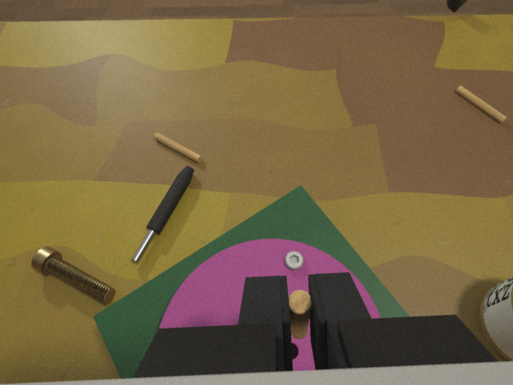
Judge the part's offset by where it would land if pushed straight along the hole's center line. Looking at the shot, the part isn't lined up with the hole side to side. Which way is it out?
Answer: Right
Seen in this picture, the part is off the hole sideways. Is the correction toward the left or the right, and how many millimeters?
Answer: Toward the left, 1.9 mm
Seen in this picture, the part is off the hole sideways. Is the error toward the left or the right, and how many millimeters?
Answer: Toward the right, 1.9 mm
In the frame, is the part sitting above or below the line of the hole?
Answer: Above
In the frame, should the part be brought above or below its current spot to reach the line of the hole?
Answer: Below
